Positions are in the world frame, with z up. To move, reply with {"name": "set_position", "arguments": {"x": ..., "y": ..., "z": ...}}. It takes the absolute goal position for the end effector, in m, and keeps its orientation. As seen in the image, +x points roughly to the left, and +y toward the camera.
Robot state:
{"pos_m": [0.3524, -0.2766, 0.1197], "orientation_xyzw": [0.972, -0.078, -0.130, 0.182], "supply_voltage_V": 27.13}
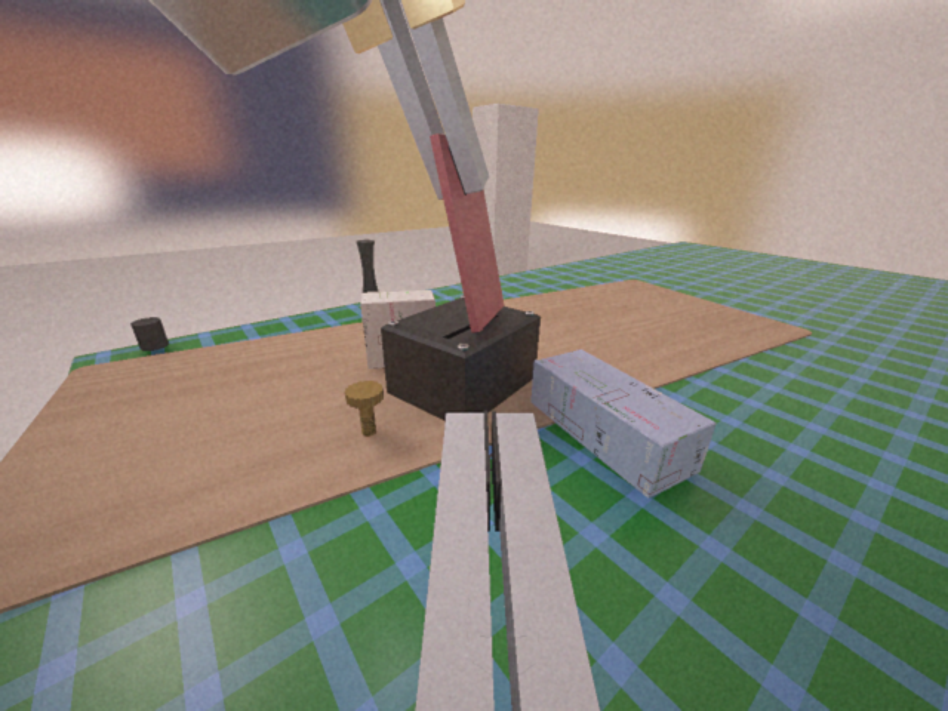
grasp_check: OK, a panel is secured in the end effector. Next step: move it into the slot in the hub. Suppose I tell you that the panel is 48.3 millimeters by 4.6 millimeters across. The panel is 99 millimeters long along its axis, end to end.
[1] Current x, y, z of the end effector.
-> [0.3524, -0.2766, 0.1197]
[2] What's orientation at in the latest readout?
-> [0.972, -0.078, -0.130, 0.182]
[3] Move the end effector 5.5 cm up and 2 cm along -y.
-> {"name": "set_position", "arguments": {"x": 0.3524, "y": -0.2966, "z": 0.1747}}
